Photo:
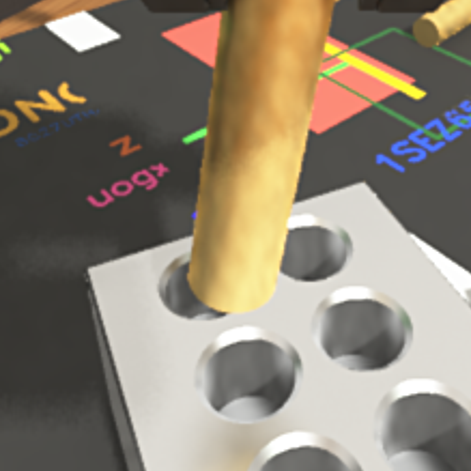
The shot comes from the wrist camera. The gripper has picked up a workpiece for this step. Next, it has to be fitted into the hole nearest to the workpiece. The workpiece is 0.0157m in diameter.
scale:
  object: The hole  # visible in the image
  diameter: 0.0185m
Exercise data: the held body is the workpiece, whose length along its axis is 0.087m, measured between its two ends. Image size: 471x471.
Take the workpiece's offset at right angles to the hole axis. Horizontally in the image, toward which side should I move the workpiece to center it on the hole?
The right.
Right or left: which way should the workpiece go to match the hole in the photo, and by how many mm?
Right, 2.1 mm
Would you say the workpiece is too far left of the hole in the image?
Yes
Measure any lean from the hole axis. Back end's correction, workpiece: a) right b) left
b
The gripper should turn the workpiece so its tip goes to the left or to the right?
So the tip goes to the right.
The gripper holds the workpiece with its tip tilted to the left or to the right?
The tip is tilted to the left.
